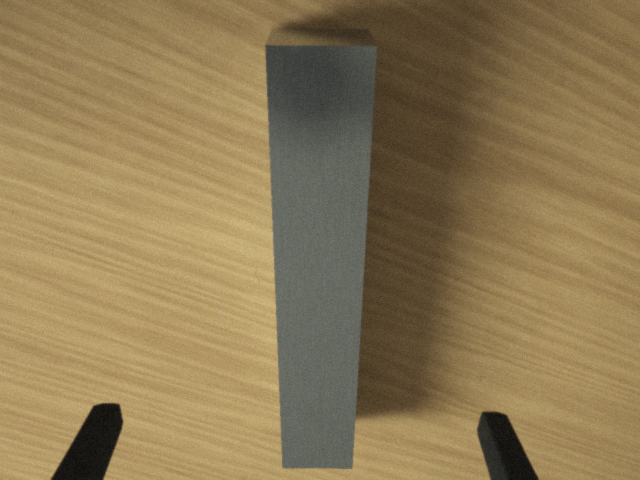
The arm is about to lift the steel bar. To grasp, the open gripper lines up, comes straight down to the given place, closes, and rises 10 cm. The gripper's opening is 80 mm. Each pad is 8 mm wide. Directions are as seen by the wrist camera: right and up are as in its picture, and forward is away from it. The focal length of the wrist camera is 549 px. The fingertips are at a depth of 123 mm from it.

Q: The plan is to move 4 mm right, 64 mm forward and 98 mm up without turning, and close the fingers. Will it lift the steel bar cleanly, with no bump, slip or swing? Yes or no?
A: No

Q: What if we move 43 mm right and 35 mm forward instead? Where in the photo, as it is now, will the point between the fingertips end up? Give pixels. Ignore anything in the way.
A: (454, 378)
